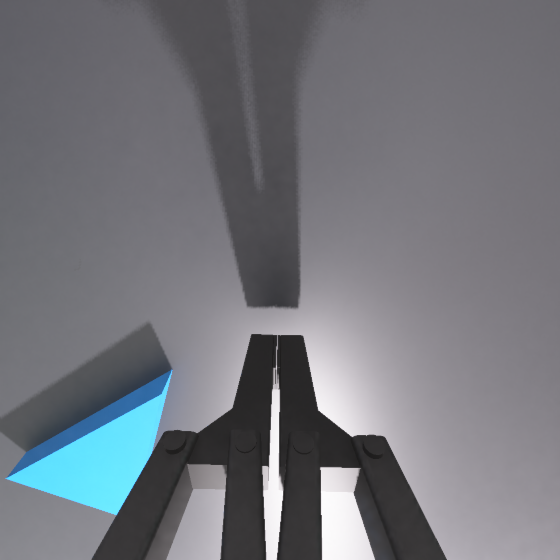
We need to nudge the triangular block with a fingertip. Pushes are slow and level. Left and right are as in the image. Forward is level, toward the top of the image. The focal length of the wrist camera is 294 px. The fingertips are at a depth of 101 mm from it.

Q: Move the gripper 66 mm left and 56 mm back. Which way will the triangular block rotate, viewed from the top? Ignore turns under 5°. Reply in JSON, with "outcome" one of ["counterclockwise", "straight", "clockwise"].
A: {"outcome": "counterclockwise"}
